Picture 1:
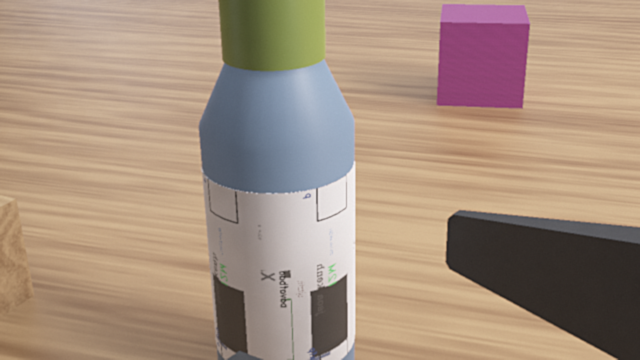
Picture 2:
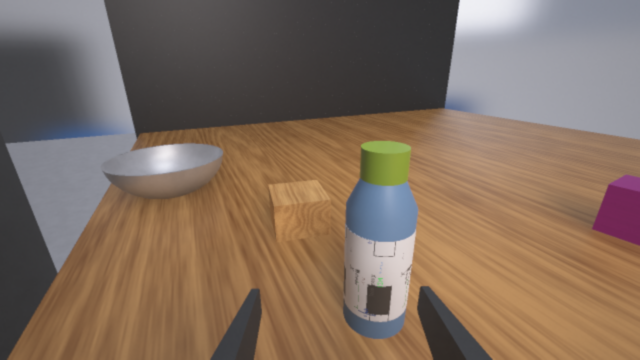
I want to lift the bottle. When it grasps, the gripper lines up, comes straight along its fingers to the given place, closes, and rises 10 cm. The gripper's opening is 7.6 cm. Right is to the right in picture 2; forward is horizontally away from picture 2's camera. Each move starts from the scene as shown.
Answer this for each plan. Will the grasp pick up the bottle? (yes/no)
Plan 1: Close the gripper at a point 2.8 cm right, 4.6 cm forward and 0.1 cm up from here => yes
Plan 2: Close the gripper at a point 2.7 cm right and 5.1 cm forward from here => yes
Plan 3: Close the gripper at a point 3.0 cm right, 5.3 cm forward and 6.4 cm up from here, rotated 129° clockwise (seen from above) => yes
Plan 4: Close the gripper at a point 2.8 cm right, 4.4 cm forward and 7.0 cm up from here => no
